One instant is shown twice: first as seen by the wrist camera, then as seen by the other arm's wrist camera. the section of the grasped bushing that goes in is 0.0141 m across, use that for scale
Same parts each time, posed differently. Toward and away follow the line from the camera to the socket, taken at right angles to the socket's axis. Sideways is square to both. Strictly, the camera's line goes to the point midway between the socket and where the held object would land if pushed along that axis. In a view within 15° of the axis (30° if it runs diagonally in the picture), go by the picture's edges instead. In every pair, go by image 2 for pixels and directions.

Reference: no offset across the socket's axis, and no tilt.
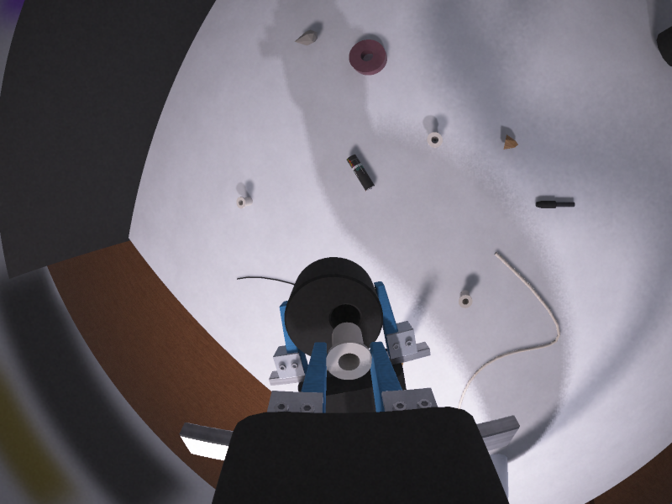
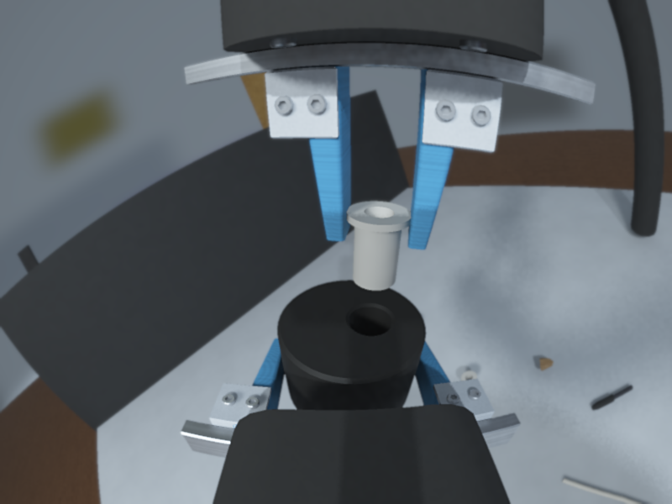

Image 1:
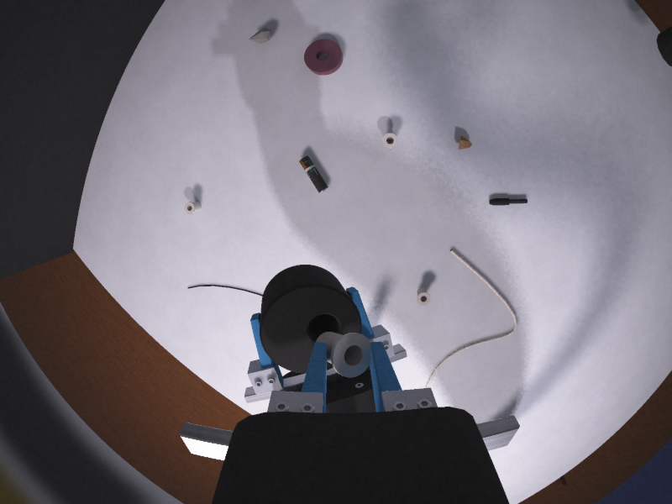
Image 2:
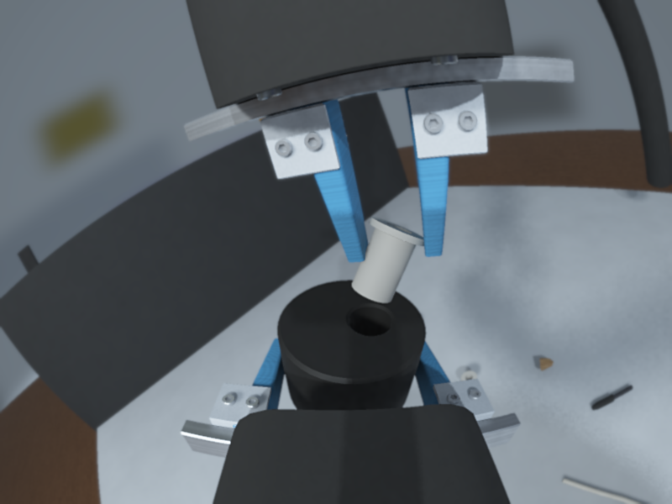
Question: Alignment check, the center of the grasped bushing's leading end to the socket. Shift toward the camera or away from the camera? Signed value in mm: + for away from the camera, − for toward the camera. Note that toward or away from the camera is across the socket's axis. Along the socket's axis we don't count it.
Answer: 2.1
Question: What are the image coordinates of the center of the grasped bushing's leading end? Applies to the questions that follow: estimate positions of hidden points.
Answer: x=371, y=291
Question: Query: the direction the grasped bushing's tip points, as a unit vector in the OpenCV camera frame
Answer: [-0.35, 0.91, 0.21]

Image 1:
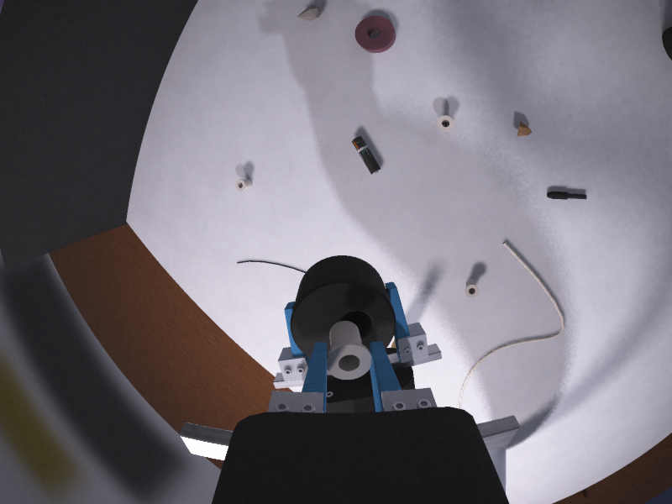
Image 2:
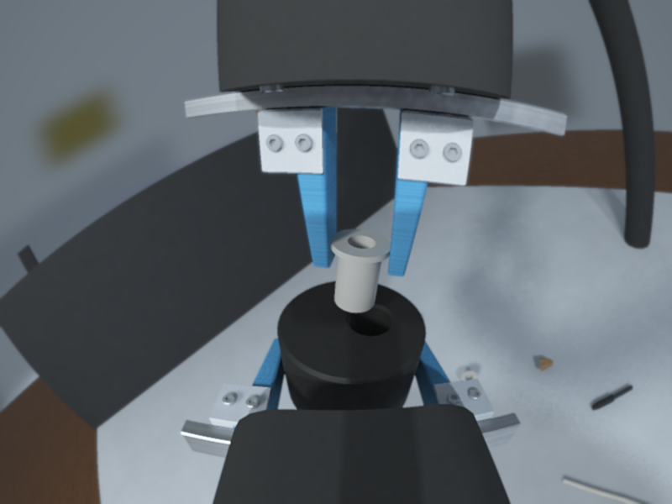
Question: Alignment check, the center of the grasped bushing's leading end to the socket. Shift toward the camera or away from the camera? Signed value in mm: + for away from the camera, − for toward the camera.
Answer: -1.2
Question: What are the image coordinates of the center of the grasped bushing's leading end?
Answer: x=354, y=299
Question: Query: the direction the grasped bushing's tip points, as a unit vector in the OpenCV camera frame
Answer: [-0.06, 0.89, 0.46]

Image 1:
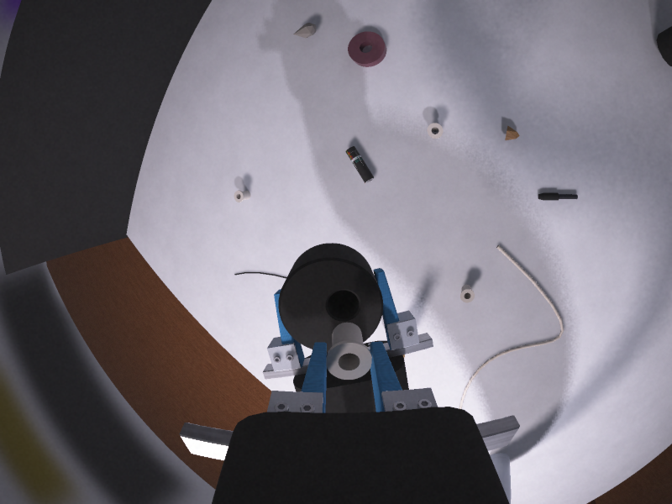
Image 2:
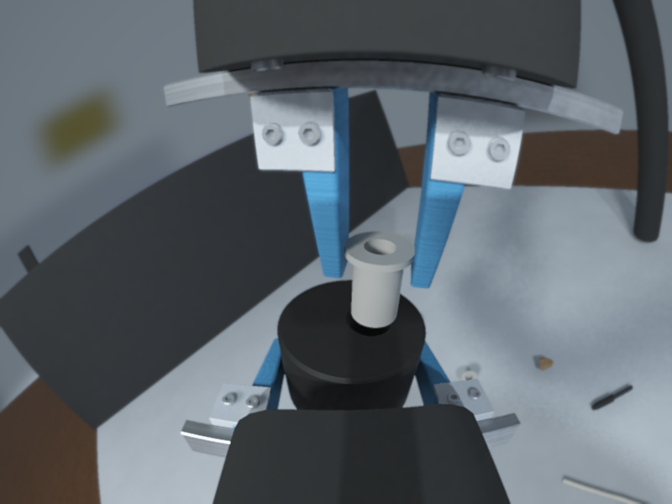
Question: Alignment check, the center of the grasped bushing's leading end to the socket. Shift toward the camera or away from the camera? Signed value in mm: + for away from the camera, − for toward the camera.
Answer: 10.3
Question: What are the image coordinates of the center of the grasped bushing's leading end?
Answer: x=374, y=311
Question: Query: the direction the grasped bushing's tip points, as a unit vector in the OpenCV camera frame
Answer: [0.00, 0.89, 0.46]

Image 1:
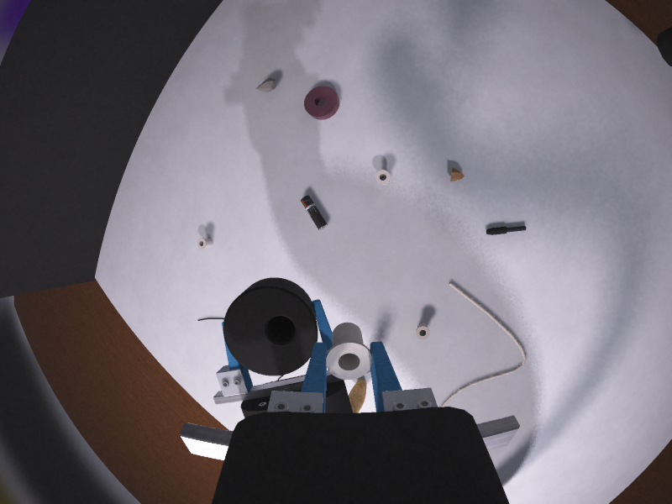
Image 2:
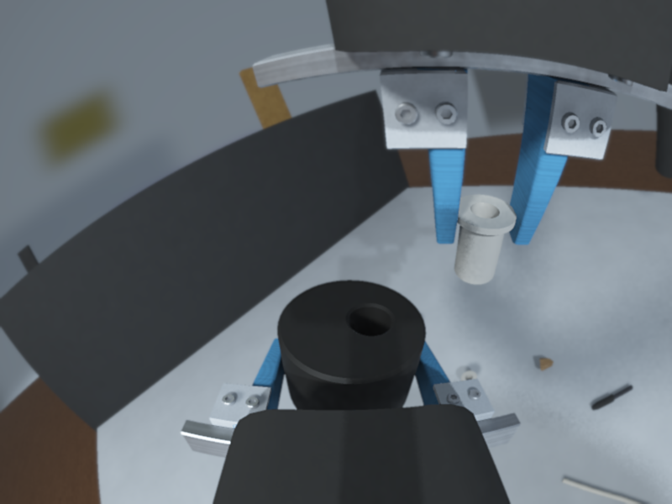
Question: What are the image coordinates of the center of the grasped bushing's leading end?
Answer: x=474, y=269
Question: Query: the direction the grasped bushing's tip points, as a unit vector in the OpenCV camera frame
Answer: [0.15, 0.80, 0.59]
